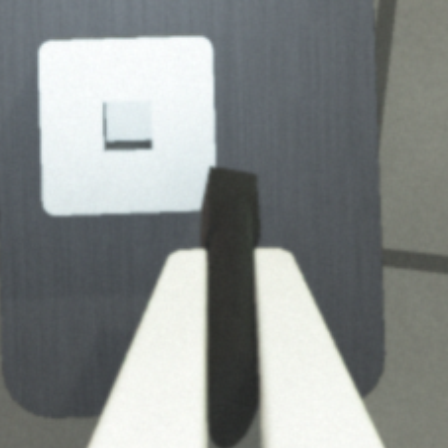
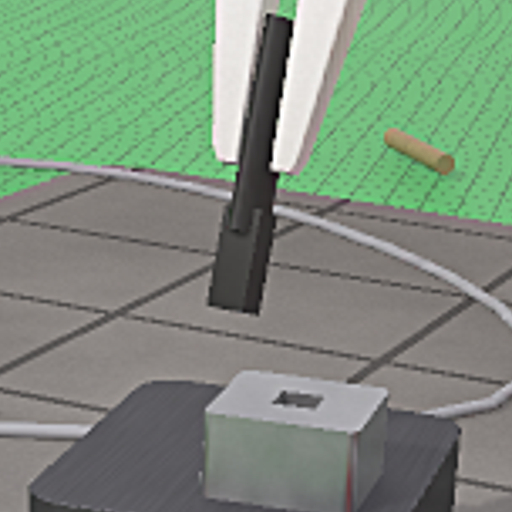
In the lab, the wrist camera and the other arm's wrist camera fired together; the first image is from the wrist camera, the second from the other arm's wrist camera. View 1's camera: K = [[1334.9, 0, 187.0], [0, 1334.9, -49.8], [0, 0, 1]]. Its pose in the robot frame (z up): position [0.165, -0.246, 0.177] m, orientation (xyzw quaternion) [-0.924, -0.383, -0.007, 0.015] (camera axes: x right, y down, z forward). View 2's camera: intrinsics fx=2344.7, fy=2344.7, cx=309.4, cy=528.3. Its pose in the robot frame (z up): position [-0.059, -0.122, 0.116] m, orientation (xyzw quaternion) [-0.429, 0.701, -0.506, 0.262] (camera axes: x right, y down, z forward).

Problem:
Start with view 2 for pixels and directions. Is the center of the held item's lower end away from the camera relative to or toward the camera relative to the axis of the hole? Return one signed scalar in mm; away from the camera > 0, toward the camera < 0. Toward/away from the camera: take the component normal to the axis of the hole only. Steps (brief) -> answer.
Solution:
Tip at [232, 311], hole at [298, 400]
Gap along the axis ≈ 8.3 mm
Pushed straight in, it lands at [229, 375]
Its miss has a component of 20.2 px away from the camera
Scale that way ≈ 2.42 px/mm
Offset = 20.2 / 2.42 = 8.3 mm
Final answer: +8.3

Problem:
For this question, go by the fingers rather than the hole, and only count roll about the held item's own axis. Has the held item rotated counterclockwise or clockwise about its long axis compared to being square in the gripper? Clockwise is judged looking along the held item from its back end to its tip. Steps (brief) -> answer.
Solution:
Across its tip, its midline runs from [214, 307] to [250, 314]
Square in the fingers, that would run from [213, 307] to [252, 314]
So it's rolled about 12° clockwise
Final answer: clockwise

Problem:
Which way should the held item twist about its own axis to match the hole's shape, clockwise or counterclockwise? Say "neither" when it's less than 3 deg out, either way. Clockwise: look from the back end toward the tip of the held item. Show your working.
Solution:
Across its tip, its midline runs from [214, 307] to [250, 314]
Matched to the hole, that would run from [213, 307] to [252, 314]
So it's rolled about 12° clockwise
Final answer: counterclockwise

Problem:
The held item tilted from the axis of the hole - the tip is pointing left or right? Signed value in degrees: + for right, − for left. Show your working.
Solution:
Tip at [232, 311]
30 mm back along its center line: [277, 68]
If it were straight, that would be at [246, 65]
The difference has a component of 30.6 px right
At about 8.33 px/mm, that's 30.6 / 8.33 = 3.7 mm
Its back end leans asin(3.7 / 30) = 7° that way, so its tip points left
Final answer: -7

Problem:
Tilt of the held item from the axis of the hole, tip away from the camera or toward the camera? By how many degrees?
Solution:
toward, 17 deg
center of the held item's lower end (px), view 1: [228, 190]
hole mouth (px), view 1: [127, 125]
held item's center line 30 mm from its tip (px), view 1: [232, 359]
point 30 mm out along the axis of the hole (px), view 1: [120, 163]
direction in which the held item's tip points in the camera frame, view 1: [0.02, -0.29, 0.96]
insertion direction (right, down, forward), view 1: [-0.02, 0.02, 1.00]
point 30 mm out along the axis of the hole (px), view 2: [315, 154]
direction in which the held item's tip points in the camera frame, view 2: [-0.19, 0.98, 0.06]
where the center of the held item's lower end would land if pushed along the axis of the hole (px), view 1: [224, 178]

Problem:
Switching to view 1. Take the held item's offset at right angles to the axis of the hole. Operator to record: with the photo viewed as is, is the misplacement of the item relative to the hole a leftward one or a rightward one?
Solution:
Rightward

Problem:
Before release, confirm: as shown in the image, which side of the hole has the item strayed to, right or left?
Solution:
Right

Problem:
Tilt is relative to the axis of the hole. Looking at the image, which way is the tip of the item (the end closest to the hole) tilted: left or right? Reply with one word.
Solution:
right

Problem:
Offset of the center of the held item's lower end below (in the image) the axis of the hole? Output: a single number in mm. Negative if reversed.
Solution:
+5.7

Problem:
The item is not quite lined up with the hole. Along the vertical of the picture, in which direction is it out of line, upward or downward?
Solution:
Downward
